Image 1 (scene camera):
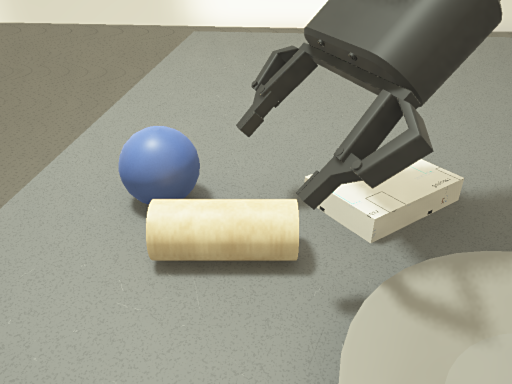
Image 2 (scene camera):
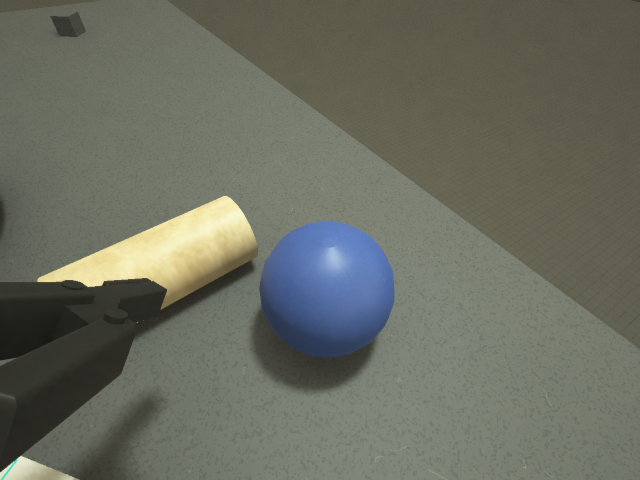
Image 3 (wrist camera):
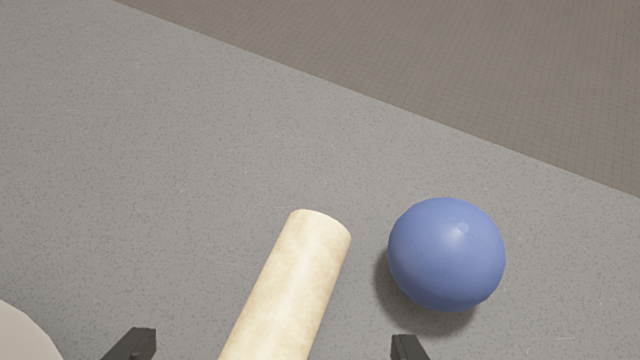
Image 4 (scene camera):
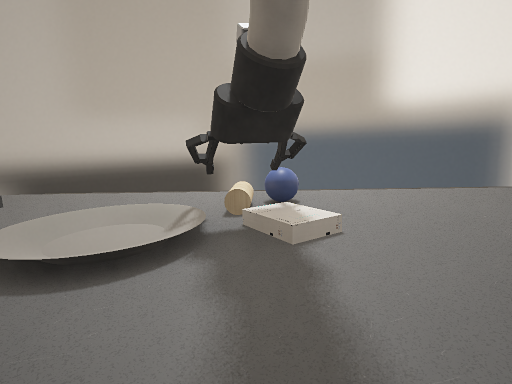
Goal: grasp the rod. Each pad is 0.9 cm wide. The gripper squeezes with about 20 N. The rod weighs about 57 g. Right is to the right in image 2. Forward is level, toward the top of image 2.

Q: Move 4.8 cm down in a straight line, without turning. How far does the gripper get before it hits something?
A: All the way
